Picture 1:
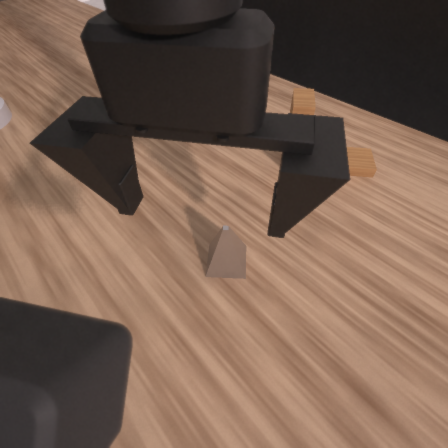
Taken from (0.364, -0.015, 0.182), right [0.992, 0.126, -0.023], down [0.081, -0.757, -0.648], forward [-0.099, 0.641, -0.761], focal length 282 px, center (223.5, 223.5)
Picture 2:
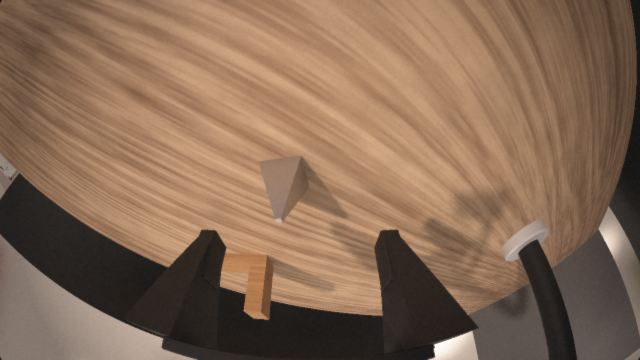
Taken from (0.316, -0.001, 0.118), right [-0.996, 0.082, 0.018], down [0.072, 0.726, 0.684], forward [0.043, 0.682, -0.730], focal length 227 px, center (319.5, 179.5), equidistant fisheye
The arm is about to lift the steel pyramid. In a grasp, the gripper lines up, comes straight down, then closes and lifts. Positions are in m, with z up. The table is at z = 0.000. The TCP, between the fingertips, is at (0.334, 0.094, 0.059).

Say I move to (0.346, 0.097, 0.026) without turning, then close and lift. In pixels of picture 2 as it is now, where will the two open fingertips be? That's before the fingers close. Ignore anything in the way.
(219, 197) and (346, 197)

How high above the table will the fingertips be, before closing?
0.026 m

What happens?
It's held firmly, and lifts cleanly.
